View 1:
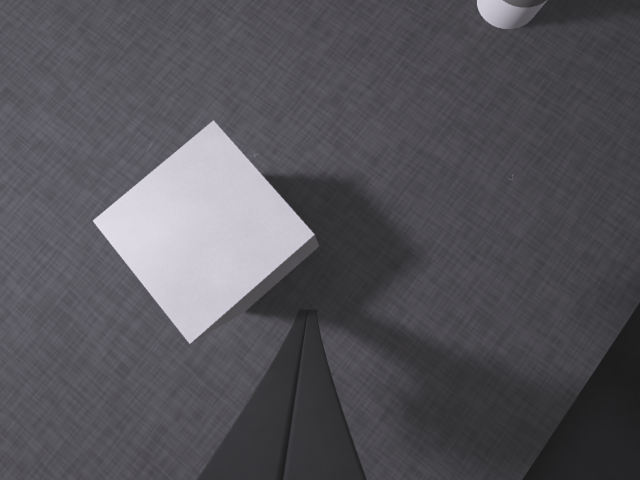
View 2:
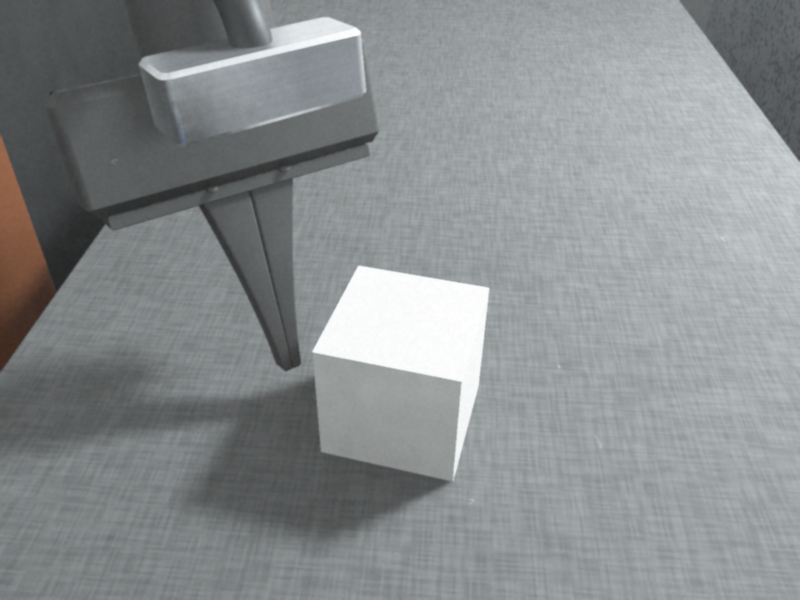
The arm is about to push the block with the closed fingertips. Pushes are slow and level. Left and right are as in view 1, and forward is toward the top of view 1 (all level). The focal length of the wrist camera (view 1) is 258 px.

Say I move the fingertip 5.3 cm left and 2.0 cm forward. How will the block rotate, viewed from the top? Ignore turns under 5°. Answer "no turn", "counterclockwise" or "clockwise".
clockwise

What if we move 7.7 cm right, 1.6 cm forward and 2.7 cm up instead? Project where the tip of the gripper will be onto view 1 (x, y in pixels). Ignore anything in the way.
(477, 293)

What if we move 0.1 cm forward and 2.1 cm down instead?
(310, 308)

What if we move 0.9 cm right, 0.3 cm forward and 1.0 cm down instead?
(324, 309)

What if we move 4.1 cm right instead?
(383, 317)

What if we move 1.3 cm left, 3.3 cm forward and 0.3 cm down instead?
(286, 257)
